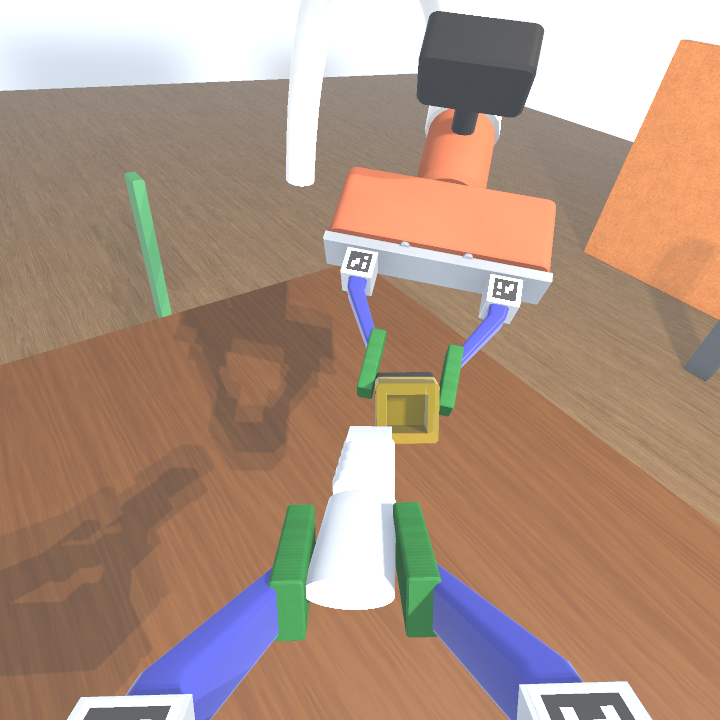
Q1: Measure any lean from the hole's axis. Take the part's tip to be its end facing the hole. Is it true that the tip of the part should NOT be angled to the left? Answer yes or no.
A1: no

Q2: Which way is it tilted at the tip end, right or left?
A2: right

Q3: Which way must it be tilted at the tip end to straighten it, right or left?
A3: left

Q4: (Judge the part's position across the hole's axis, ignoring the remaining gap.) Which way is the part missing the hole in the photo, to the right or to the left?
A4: It's missing it to the left.
